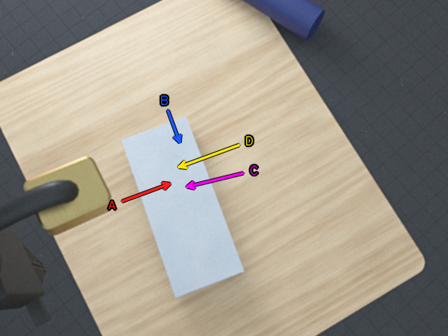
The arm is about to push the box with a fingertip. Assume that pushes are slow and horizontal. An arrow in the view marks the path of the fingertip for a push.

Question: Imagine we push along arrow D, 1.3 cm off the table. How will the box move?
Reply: It slides, and turns counterclockwise by about 15° (seen from above).
